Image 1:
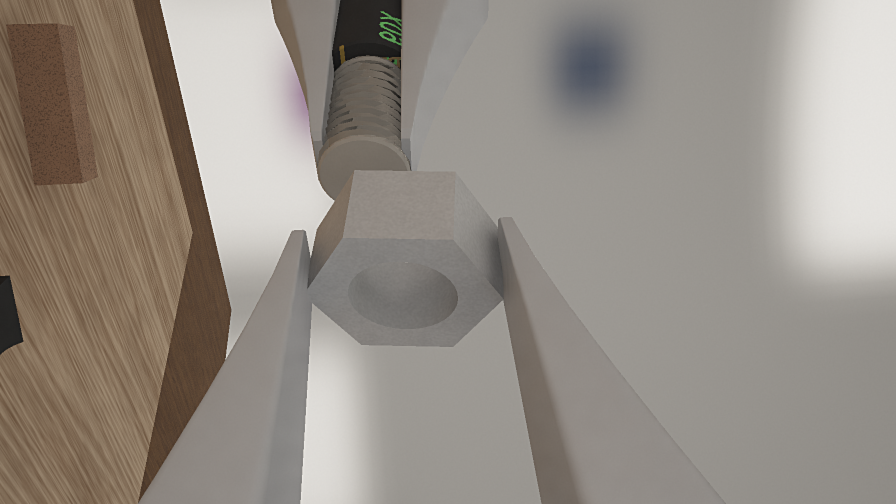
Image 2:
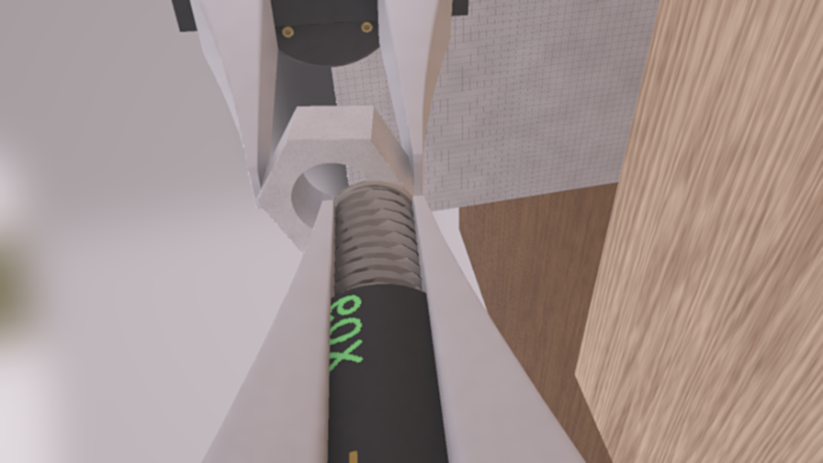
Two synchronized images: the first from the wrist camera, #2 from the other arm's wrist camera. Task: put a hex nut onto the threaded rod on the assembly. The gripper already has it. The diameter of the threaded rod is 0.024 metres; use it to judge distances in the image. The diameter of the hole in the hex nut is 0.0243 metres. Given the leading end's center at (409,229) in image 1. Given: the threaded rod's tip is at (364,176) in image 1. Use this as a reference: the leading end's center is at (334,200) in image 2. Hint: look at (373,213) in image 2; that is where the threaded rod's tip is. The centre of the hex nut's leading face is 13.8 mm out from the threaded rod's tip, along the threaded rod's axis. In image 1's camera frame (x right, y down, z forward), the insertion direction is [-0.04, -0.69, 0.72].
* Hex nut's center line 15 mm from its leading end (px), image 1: (404,278)
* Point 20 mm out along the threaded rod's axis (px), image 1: (360,230)
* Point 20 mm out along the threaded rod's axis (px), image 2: (371,169)
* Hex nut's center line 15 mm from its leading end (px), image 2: (338,172)
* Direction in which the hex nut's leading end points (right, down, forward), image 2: [0.01, 0.59, -0.81]
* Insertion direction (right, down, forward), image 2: [0.08, 0.65, -0.75]
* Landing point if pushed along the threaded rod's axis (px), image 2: (334,232)
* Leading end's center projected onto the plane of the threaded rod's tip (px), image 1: (409,193)
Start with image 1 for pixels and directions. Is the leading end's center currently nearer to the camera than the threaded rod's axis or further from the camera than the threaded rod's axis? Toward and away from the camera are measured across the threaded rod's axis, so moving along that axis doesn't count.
Further
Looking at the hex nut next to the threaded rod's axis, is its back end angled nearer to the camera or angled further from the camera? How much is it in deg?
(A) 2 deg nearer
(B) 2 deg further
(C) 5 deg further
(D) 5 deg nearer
C
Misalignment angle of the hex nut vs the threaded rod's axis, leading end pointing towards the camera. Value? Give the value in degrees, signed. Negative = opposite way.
5
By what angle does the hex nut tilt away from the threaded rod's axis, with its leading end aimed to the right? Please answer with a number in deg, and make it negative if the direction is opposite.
3
